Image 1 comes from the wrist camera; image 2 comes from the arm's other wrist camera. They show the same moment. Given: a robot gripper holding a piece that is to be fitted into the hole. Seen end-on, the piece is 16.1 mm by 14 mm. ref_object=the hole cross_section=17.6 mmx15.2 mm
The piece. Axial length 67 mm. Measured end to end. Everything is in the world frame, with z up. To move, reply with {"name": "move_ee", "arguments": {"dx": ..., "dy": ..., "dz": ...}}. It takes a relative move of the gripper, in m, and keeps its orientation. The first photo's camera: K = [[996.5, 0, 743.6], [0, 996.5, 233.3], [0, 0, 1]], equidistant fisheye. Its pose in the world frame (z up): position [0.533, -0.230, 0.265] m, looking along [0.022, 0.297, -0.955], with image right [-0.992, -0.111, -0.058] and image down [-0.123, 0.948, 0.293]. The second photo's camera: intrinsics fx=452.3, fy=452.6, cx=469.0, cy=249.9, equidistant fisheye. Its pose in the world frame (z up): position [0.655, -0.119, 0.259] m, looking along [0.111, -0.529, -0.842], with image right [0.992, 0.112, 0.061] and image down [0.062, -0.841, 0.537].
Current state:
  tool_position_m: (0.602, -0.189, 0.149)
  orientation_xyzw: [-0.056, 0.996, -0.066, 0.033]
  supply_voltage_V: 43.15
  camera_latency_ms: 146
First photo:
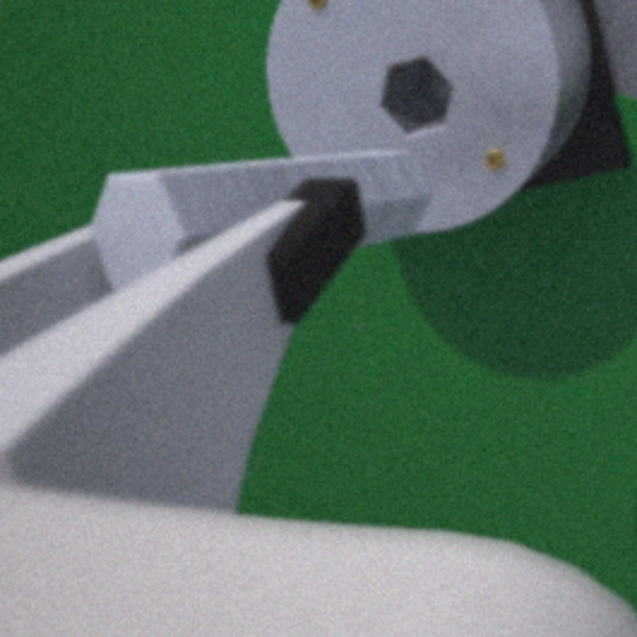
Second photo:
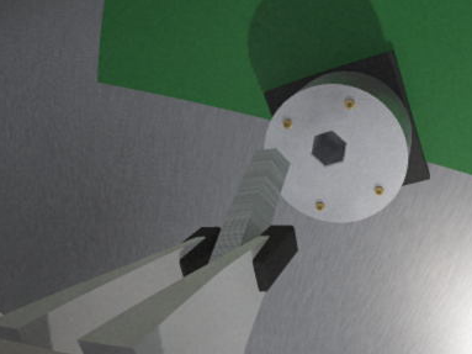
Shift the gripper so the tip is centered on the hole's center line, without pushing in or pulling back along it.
{"name": "move_ee", "arguments": {"dx": 0.013, "dy": -0.008, "dz": 0.000}}
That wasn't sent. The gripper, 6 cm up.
{"name": "move_ee", "arguments": {"dx": 0.000, "dy": 0.000, "dz": 0.060}}
